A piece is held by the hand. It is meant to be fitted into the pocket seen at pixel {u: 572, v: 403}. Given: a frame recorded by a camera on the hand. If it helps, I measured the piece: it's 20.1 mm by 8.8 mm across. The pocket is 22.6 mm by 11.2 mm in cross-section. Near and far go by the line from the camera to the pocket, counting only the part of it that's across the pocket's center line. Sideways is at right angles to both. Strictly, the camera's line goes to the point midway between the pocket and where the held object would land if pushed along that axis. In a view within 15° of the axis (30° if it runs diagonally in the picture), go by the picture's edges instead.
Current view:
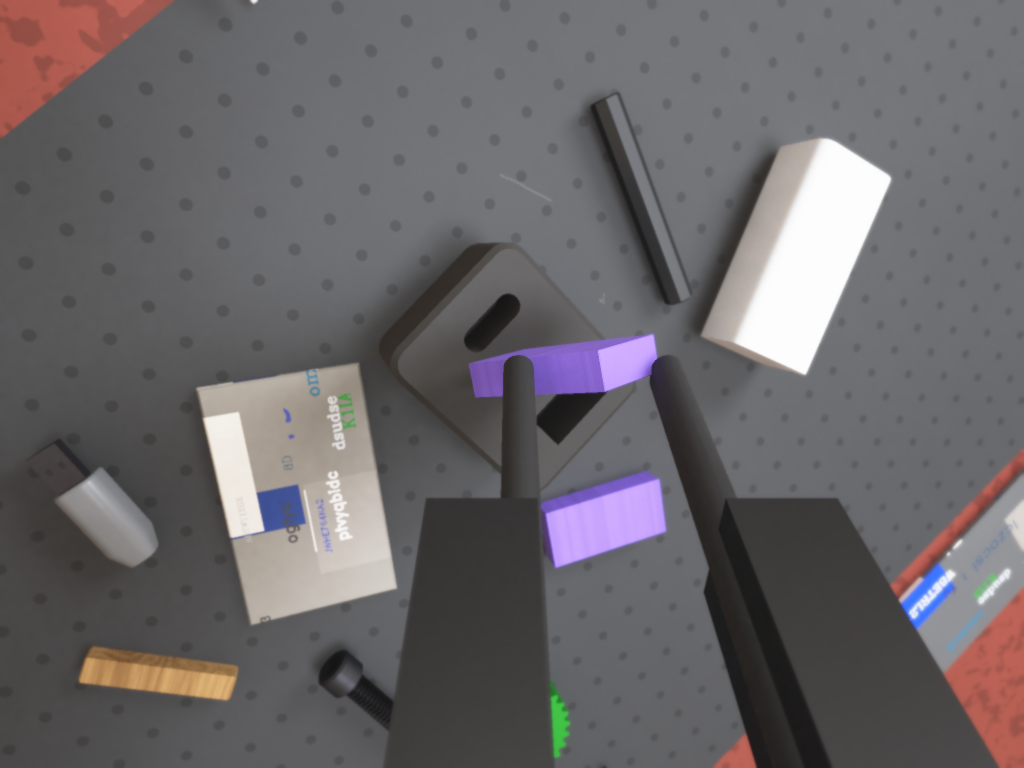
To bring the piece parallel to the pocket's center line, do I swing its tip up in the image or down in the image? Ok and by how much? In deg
24 degrees up
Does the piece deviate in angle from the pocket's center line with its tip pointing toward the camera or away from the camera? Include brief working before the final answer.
Tip at (500, 372)
30 mm back along its center line: (587, 365)
If it were straight, that would be at (537, 396)
The difference has a component of 33.3 px away from the camera
At about 4.07 px/mm, that's 33.3 / 4.07 = 8.2 mm
Its tail end leans asin(8.2 / 30) = 16° that way, so its tip points toward the camera
So: toward
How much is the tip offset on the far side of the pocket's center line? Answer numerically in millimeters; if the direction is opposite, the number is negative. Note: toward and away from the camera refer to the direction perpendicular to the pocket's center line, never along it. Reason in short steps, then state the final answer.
Tip at (500, 372), pocket at (572, 403)
Gap along the axis ≈ 5.3 mm
Pushed straight in, it lands at (494, 369)
Its miss has a component of 84.2 px toward the camera
Scale that way ≈ 3.35 px/mm
Offset = 84.2 / 3.35 = 25.1 mm
So: -25.1
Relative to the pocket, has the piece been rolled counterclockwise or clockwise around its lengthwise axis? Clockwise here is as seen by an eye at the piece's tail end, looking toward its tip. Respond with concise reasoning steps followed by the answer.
Across its tip, its midline runs from (497, 356) to (503, 388)
Matched to the pocket, that would run from (490, 361) to (509, 383)
So it's rolled about 37° clockwise
So: clockwise
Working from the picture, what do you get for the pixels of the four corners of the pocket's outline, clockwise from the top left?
(586, 361), (611, 387), (558, 445), (532, 420)
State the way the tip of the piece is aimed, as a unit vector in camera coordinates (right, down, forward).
[-0.68, 0.04, 0.73]
